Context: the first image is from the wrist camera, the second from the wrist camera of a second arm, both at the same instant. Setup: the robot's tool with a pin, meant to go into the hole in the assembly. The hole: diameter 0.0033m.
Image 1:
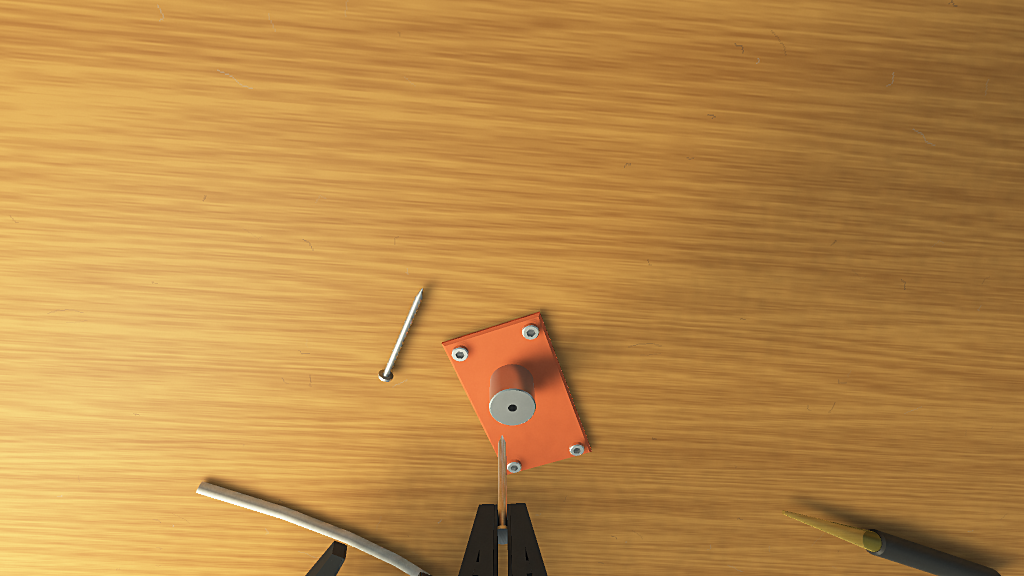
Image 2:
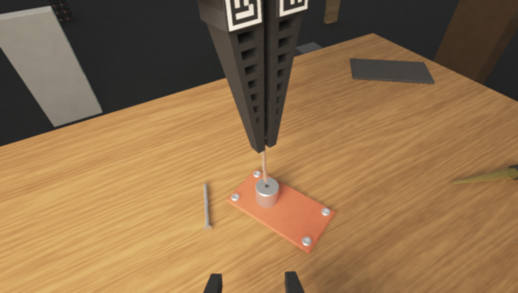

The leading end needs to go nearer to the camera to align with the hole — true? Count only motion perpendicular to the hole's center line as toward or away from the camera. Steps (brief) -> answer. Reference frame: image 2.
Image 2: leading end at (265, 182), hole at (267, 186)
Image 1: leading end at (502, 435), hole at (512, 408)
Let g be the gap along the axis, d the offset away from image 2's camera, and s the offset to the right in image 2
s ≈ -1.1 mm
In image 2 it looks 2.2 mm out along the axis: 0.61 g + 0.79 d = 2.2
In image 1 it looks 9.3 mm out along the axis: 0.64 g - 0.61 d + 0.46 s = 9.3
Solving: g = 10.4 mm, d = -5.2 mm
So: no
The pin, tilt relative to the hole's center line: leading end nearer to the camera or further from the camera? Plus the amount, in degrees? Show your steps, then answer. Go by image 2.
If it were straight, the pin would be seen about 38° from end-on
It's seen about 42° from end-on
Its tail end leans 42 - 38 = 4° further from the camera, so its leading end points nearer to the camera
So: 4° nearer
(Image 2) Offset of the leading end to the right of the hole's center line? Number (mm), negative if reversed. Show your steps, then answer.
Leading end at (265, 182), hole at (267, 186)
Gap along the axis ≈ 10.3 mm
Pushed straight in, it lands at (265, 191)
Its miss has a component of 1.6 px to the left
Scale that way ≈ 1.39 px/mm
Offset = 1.6 / 1.39 = 1.2 mm
So: -1.2
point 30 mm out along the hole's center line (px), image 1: (514, 471)
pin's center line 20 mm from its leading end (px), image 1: (502, 477)
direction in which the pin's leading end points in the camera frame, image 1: [-0.02, -0.37, 0.93]
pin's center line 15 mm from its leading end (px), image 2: (264, 167)
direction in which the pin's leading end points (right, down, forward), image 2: [0.06, 0.76, 0.65]
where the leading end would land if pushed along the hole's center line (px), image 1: (502, 415)
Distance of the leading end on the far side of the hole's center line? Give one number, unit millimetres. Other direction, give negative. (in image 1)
3.5
